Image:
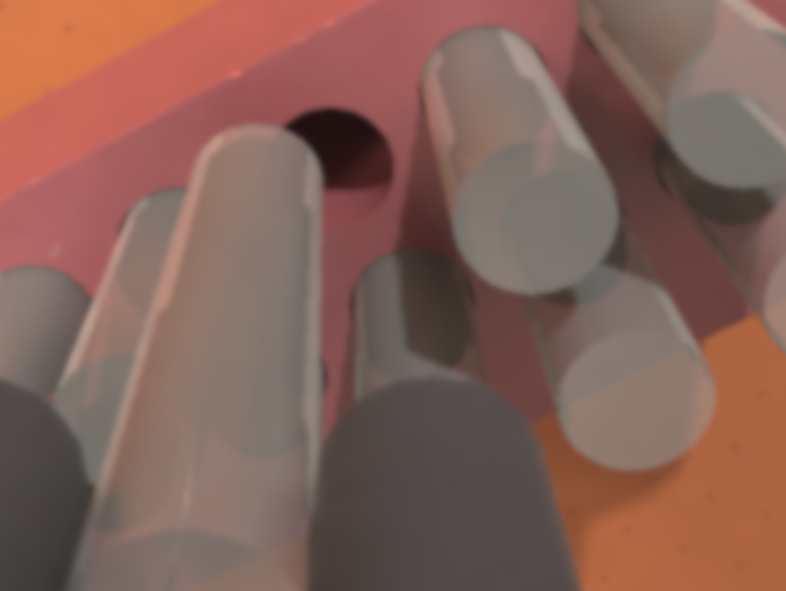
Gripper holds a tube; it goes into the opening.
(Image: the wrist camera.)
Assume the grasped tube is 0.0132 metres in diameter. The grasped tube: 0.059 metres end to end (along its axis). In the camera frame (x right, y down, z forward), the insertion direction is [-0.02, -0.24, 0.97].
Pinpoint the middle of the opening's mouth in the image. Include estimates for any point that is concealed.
[330, 168]

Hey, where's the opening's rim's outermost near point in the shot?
[335, 107]

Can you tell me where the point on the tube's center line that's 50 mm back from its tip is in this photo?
[203, 519]

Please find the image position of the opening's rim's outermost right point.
[394, 173]

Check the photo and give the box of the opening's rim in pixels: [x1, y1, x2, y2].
[266, 107, 394, 227]

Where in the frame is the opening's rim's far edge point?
[324, 227]

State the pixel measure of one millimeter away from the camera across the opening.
8.6

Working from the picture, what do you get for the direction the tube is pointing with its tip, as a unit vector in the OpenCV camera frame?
[-0.02, -0.24, 0.97]

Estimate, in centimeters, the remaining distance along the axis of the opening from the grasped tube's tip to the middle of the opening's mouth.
0.85 cm

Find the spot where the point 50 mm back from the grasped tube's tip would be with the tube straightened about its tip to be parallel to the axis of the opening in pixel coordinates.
[203, 517]

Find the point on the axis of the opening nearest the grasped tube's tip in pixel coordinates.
[330, 200]

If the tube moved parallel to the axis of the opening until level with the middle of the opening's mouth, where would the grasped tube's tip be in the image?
[262, 150]

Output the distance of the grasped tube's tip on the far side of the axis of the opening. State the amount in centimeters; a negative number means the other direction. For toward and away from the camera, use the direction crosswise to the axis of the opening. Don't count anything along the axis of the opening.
-0.14
